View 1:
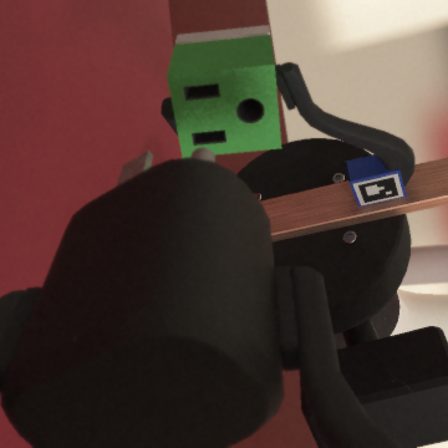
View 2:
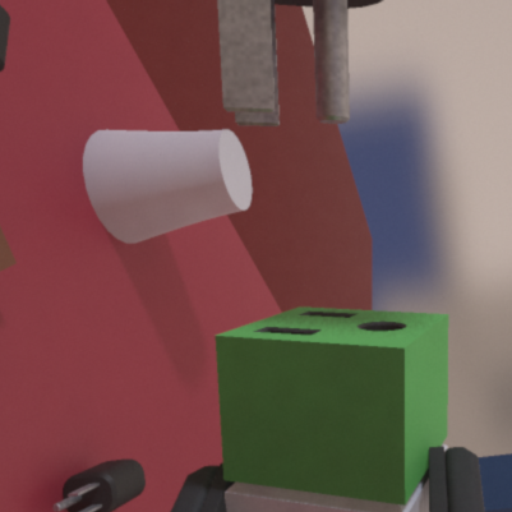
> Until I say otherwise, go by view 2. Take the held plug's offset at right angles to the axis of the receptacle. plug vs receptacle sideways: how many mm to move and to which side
6 mm, right
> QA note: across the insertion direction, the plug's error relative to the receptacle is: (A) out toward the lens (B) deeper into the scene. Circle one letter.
B
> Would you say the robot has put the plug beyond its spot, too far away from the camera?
Yes
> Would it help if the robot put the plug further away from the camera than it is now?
No
